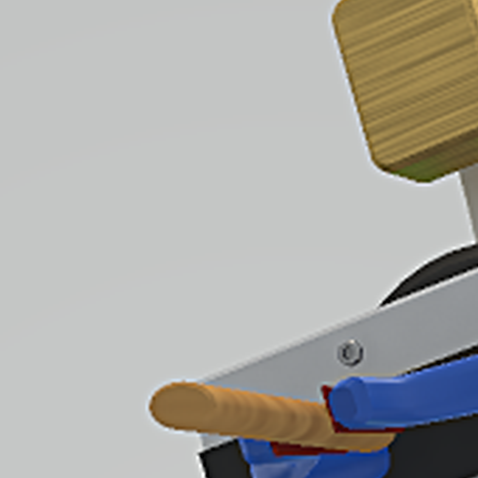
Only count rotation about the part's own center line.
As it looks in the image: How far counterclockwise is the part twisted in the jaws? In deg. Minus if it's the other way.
-19
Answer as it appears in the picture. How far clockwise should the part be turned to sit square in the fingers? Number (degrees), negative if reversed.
-19
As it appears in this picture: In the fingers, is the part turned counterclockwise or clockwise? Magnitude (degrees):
Clockwise, 19°
